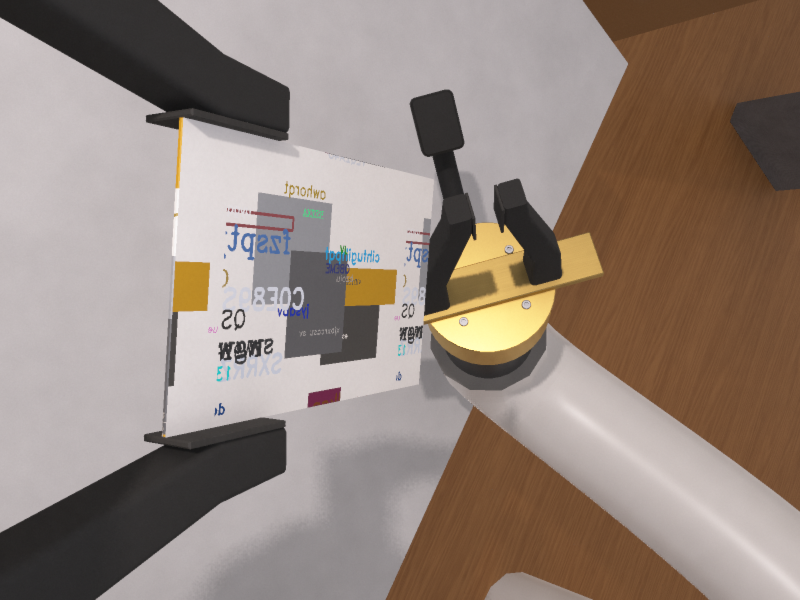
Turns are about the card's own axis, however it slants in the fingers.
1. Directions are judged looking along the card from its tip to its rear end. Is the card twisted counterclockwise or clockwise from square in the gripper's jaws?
counterclockwise

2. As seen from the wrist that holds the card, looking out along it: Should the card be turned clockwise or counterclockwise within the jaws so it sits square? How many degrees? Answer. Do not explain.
4° counterclockwise

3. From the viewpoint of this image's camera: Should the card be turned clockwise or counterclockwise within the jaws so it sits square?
counterclockwise
